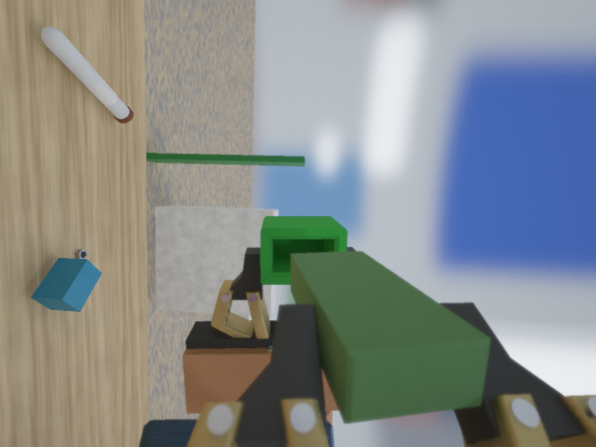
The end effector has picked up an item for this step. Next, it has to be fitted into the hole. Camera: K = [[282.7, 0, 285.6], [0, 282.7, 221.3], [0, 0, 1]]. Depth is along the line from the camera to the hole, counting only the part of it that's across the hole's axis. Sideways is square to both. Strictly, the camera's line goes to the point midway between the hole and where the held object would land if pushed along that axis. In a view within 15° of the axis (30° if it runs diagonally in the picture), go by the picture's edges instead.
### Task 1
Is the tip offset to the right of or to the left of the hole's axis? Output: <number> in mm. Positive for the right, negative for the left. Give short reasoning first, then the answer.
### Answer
Tip at [325, 269], hole at [303, 257]
Gap along the axis ≈ 29.5 mm
Pushed straight in, it lands at [316, 249]
Its miss has a component of 14.2 px to the right
Scale that way ≈ 1.96 px/mm
Offset = 14.2 / 1.96 = 7.2 mm
So: 7.2

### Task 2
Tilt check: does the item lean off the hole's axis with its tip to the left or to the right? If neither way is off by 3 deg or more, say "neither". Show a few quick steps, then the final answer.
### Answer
Tip at [325, 269]
50 mm back along its center line: [387, 342]
If it were straight, that would be at [361, 343]
The difference has a component of 24.5 px to the right
At about 4.29 px/mm, that's 24.5 / 4.29 = 5.7 mm
Its tail end leans asin(5.7 / 50) = 7° that way, so its tip points to the left
So: left

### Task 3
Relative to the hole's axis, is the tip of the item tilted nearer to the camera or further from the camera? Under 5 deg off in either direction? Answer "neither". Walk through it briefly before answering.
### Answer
Tip at [325, 269]
50 mm back along its center line: [387, 342]
If it were straight, that would be at [361, 343]
The difference has a component of 8.7 px further from the camera
At about 3.81 px/mm, that's 8.7 / 3.81 = 2.3 mm
Its tail end leans asin(2.3 / 50) = 3° that way, so its tip points nearer to the camera
So: neither

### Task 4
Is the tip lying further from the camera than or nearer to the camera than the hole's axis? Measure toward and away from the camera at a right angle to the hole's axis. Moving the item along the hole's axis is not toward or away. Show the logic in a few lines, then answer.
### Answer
Tip at [325, 269], hole at [303, 257]
Gap along the axis ≈ 29.5 mm
Pushed straight in, it lands at [316, 249]
Its miss has a component of 2.7 px nearer to the camera
Scale that way ≈ 1.88 px/mm
Offset = 2.7 / 1.88 = 1.4 mm
So: nearer
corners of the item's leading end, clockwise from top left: [292, 255], [358, 252], [357, 283], [292, 287]
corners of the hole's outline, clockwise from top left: [272, 240], [335, 240], [334, 273], [272, 273]
